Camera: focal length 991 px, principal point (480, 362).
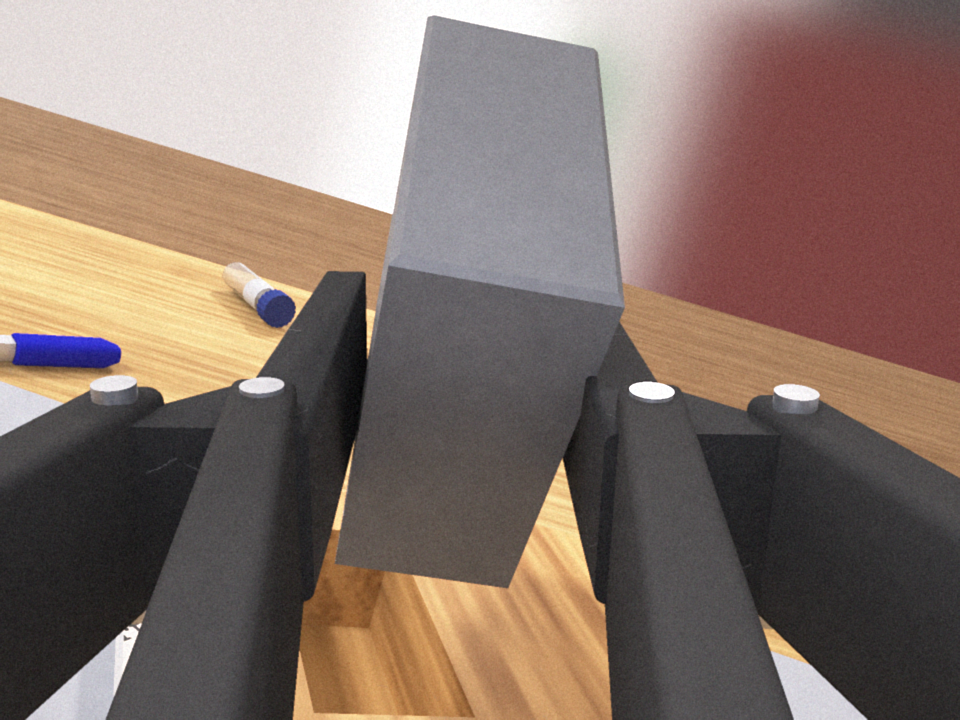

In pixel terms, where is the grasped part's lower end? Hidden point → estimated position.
(434, 433)
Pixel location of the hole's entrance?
(361, 609)
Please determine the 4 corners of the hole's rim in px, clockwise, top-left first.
(270, 523), (395, 535), (475, 717), (313, 713)
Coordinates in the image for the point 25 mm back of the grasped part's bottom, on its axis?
(461, 328)
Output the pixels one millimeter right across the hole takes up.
5.4
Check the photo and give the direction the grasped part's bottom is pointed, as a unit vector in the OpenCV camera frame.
[-0.20, 0.69, 0.70]
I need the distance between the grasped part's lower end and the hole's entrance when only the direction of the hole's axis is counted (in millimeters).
40.0
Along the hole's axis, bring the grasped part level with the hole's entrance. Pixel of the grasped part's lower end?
(376, 633)
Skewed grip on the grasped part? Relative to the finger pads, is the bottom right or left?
left
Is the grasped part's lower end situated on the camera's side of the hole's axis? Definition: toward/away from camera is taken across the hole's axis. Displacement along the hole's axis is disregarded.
yes
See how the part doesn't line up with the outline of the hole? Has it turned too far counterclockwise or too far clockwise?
clockwise
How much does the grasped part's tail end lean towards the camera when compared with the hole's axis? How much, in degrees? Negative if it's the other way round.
28
